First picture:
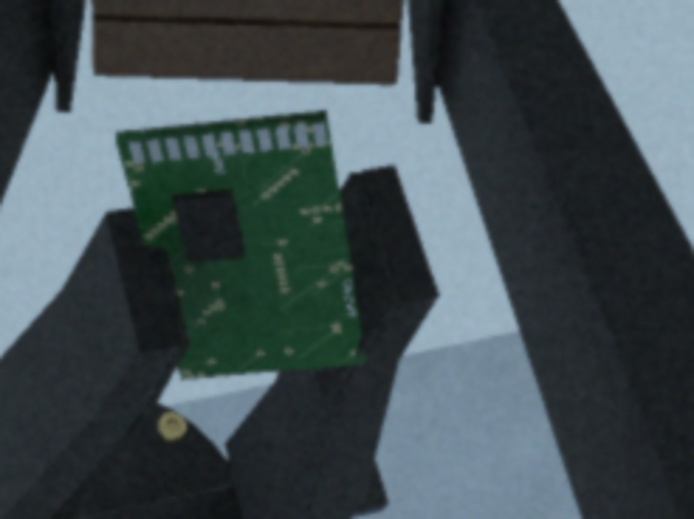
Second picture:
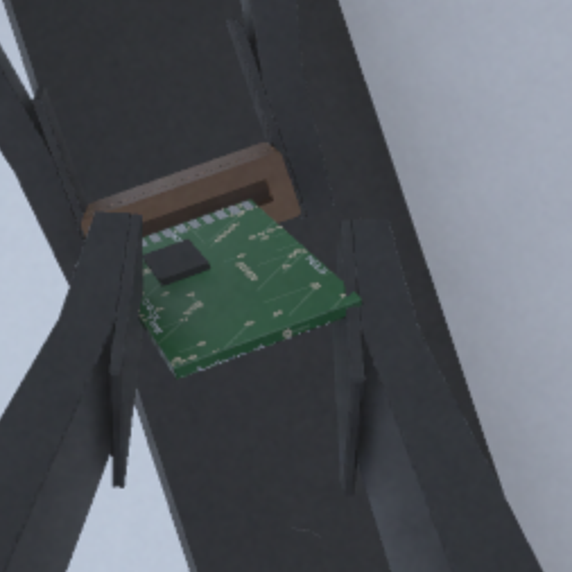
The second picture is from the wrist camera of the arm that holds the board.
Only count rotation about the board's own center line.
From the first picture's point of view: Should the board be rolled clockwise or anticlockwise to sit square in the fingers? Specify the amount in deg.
17° anticlockwise
